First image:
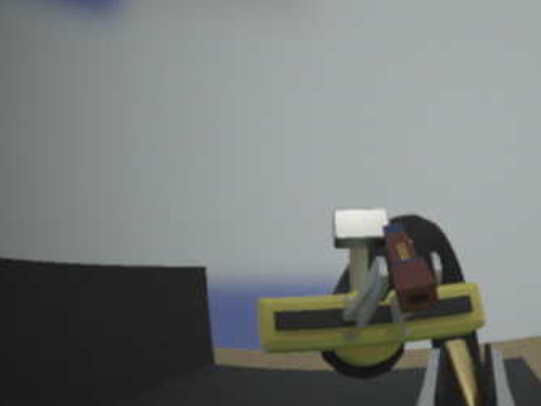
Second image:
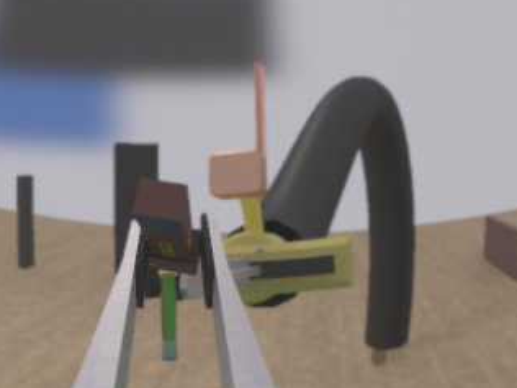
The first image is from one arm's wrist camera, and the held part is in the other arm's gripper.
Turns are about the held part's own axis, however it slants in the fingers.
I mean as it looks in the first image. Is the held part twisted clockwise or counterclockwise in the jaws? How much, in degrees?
10.5° counterclockwise
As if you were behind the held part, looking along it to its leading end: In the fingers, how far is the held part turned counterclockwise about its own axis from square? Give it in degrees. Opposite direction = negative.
-10.5
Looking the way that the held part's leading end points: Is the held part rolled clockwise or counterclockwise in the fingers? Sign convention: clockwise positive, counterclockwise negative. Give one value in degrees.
10.5
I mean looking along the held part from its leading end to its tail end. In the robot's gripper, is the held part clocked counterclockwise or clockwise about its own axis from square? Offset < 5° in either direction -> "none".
Counterclockwise
